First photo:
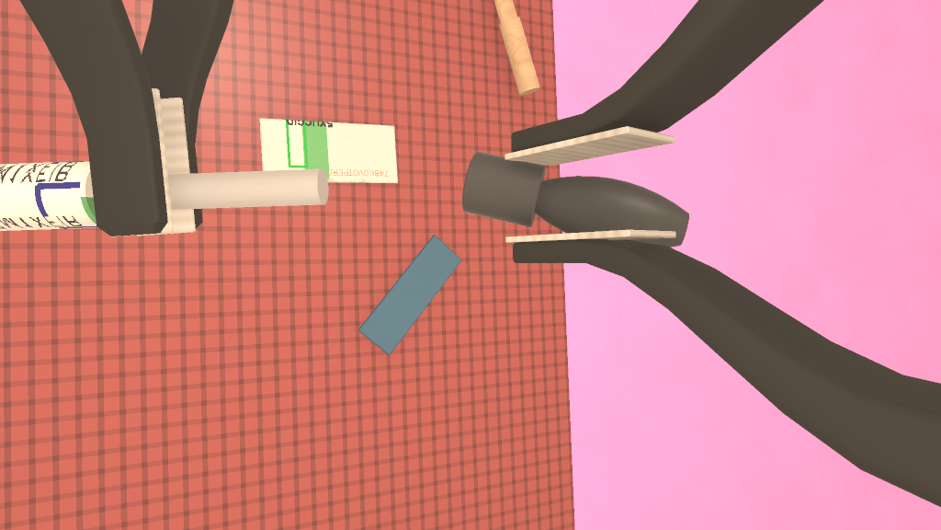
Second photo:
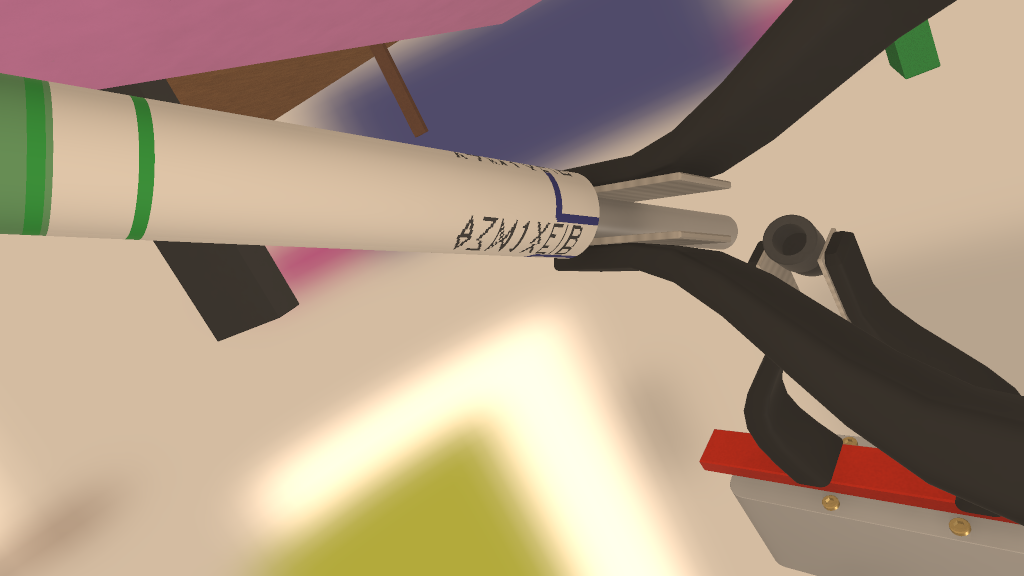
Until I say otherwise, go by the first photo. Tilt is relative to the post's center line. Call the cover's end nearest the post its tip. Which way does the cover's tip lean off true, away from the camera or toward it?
Away
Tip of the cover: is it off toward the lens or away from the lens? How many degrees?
Away from the lens, 8°
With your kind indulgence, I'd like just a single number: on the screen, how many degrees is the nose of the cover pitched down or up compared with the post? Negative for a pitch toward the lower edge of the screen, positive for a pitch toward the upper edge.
+14°
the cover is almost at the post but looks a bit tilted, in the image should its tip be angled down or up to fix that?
its tip should be angled down.
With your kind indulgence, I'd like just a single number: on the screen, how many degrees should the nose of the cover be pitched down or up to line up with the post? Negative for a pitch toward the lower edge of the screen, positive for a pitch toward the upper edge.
-14°
